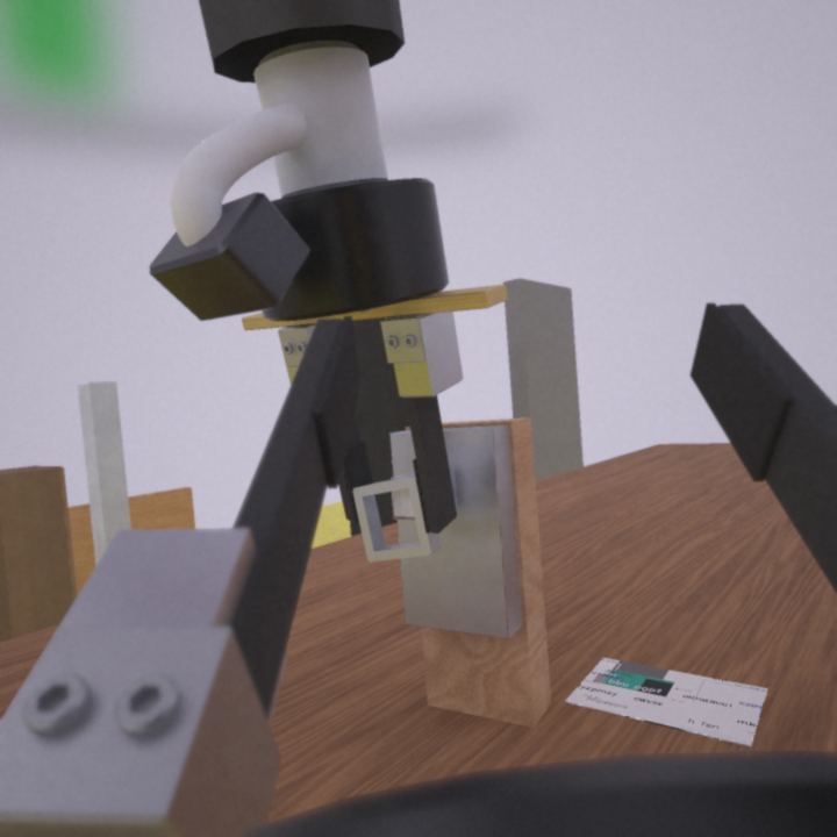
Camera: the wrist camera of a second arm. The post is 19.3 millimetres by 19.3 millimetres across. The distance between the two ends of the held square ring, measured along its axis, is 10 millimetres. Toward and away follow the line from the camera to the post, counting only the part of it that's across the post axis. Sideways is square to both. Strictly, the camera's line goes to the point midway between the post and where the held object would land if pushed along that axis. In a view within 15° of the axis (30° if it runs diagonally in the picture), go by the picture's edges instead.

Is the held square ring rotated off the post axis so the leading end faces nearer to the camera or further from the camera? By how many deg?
0 degrees
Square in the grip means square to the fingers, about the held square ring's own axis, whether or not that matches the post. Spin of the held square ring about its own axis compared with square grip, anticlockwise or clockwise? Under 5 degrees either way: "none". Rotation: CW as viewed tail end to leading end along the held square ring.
anticlockwise
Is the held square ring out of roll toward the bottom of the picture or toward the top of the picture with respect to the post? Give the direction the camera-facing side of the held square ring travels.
up
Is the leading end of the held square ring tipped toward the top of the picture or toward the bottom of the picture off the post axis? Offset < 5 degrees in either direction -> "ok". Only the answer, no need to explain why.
ok
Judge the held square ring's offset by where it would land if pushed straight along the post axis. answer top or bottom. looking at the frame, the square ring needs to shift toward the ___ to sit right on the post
top
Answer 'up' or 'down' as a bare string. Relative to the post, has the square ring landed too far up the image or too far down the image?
down
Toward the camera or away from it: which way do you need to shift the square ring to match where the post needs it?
Toward
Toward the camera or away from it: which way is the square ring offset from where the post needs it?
Away
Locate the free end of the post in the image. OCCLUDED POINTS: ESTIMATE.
(407, 499)
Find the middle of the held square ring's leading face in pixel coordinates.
(402, 516)
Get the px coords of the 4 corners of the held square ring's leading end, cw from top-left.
(364, 485), (425, 473), (442, 549), (380, 556)
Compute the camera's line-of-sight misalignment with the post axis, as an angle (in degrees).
33
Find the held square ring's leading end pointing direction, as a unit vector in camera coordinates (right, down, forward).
[0.50, -0.08, 0.86]
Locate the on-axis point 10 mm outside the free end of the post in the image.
(395, 503)
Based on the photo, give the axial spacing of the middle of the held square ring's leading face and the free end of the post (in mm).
1
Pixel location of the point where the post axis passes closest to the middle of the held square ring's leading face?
(406, 499)
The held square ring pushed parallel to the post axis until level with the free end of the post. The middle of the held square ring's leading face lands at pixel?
(402, 515)
